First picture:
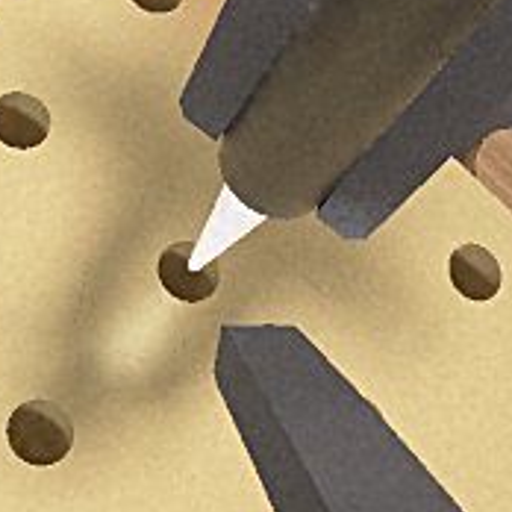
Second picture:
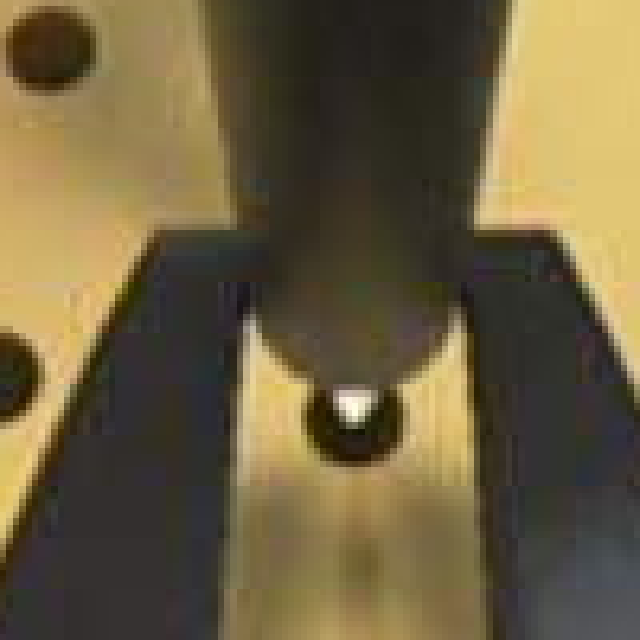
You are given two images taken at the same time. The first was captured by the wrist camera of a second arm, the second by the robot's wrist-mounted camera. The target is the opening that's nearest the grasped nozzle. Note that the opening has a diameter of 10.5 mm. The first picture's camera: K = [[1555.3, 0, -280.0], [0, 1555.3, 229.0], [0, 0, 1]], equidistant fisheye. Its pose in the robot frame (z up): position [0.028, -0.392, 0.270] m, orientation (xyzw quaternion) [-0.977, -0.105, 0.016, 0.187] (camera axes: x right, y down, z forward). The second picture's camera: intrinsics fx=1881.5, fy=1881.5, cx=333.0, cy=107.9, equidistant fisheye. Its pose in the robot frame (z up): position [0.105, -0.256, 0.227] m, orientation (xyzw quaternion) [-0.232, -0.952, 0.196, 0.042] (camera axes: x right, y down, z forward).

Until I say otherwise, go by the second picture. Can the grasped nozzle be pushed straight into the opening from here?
Yes. It's lined up and straight, so push it straight in.
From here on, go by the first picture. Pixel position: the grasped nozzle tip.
x=194, y=264
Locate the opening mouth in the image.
x=188, y=271
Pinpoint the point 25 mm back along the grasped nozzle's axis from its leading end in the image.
x=243, y=203
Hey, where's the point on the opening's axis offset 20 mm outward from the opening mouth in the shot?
x=226, y=225
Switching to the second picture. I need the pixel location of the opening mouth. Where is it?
x=354, y=417
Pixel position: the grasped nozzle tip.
x=354, y=412
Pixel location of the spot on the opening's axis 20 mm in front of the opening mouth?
x=354, y=364
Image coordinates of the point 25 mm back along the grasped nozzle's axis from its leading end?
x=354, y=342
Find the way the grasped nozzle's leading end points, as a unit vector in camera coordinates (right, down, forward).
[0.01, 0.39, 0.92]
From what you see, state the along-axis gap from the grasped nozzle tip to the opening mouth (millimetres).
2.8
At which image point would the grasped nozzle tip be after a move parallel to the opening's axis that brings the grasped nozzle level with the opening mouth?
x=354, y=418
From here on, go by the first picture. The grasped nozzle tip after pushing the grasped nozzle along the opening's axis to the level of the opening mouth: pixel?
x=189, y=271
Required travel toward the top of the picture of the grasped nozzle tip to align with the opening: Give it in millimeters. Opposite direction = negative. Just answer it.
-0.1
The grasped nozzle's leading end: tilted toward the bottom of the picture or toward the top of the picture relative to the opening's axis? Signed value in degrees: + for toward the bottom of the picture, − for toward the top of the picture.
0
